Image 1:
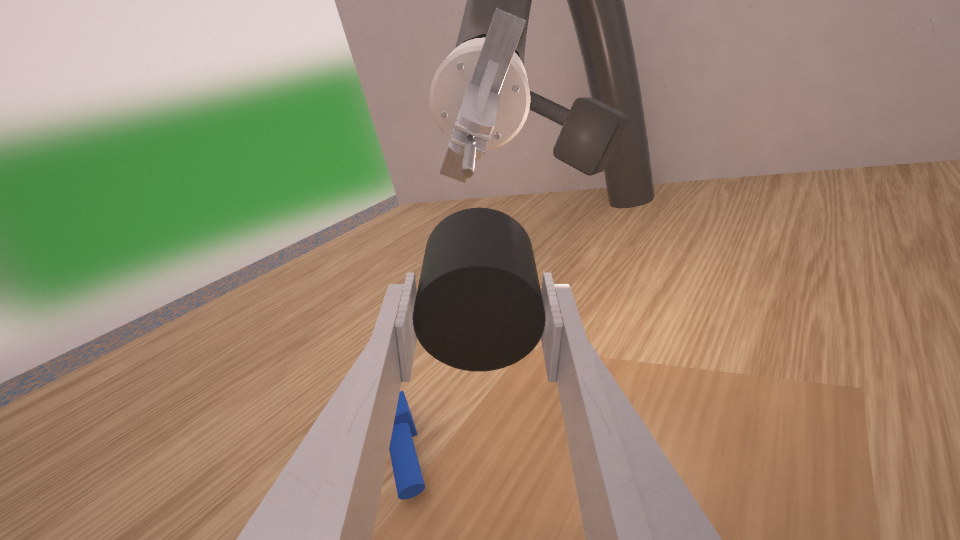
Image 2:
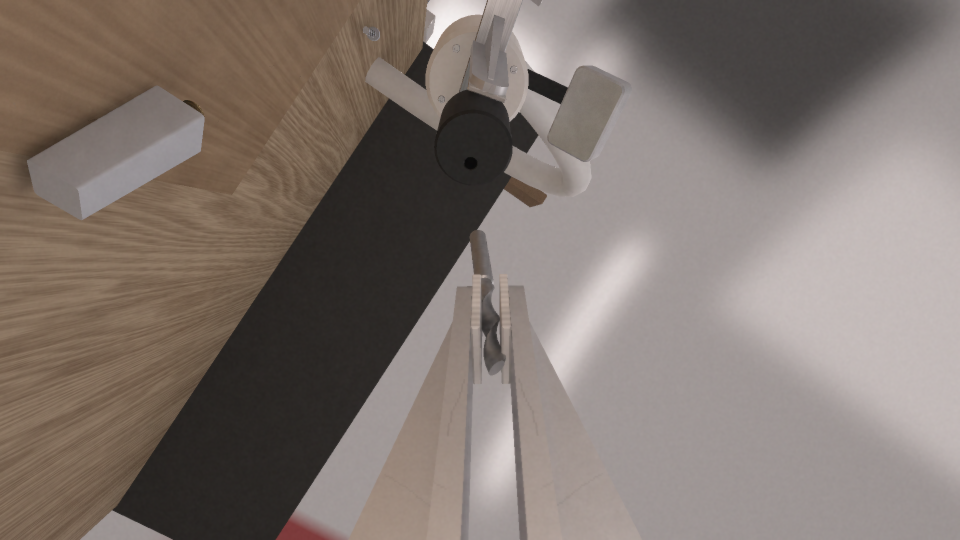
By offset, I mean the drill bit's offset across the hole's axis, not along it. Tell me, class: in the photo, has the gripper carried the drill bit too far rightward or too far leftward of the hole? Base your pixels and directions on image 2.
It has carried it too far rightward.

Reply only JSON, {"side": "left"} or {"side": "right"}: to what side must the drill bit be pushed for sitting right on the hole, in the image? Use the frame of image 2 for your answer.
{"side": "left"}

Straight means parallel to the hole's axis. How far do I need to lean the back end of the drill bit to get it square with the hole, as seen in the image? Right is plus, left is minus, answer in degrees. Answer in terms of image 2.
-5°

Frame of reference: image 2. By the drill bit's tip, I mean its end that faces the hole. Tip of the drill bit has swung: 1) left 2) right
1

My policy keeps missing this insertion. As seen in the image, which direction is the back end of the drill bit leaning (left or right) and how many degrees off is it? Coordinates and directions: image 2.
Right, 5 degrees
